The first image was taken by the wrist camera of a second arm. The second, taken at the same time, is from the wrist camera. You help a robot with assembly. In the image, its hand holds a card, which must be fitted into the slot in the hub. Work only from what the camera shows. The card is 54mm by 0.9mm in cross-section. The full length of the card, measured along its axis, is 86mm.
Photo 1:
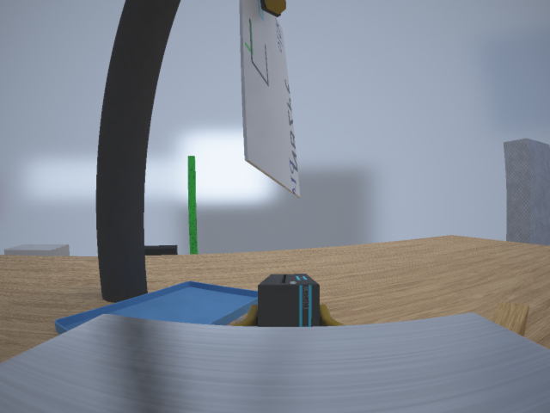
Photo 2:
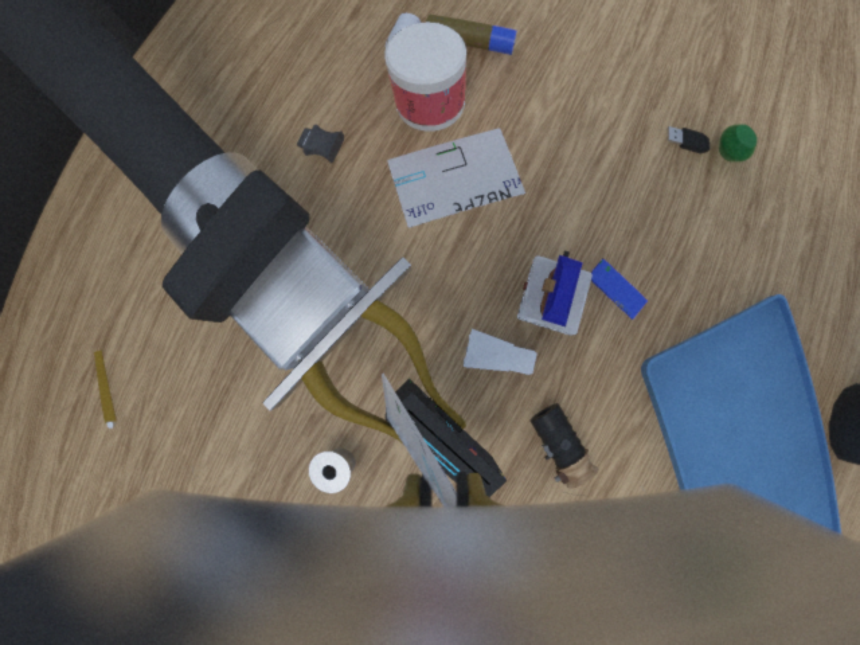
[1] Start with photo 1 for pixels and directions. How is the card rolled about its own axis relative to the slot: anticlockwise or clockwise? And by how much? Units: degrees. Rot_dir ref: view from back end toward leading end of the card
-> clockwise, 15°
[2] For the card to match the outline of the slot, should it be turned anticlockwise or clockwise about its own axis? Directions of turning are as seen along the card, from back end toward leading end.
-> anticlockwise
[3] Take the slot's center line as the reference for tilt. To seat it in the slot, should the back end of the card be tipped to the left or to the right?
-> right
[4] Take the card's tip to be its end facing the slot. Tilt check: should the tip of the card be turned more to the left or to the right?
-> left
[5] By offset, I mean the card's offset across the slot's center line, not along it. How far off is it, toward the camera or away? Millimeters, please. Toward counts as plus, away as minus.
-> +24 mm
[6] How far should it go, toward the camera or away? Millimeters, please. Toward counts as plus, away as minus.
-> -24 mm
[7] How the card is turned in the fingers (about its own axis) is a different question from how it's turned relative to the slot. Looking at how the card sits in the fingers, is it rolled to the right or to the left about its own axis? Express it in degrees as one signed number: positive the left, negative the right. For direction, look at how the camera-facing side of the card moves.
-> -30
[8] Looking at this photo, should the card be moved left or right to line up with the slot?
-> It should be moved right.
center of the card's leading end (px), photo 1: [279, 184]
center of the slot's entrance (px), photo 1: [284, 277]
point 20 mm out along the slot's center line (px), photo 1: [284, 225]
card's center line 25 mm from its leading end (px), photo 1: [273, 113]
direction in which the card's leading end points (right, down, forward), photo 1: [0.07, 0.98, -0.16]
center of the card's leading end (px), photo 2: [418, 432]
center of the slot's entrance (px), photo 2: [450, 448]
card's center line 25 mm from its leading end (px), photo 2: [424, 448]
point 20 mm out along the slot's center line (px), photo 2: [455, 463]
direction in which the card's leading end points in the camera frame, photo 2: [-0.11, 0.00, 0.99]
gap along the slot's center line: 31 mm
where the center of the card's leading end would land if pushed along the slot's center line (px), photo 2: [414, 413]
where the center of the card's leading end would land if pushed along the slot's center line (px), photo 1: [279, 282]
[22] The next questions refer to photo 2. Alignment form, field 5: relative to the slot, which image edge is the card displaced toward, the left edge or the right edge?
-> Left edge
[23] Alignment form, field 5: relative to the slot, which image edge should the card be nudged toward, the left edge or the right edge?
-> Right edge
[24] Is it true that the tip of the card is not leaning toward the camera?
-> Yes
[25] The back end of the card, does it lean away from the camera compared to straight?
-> No
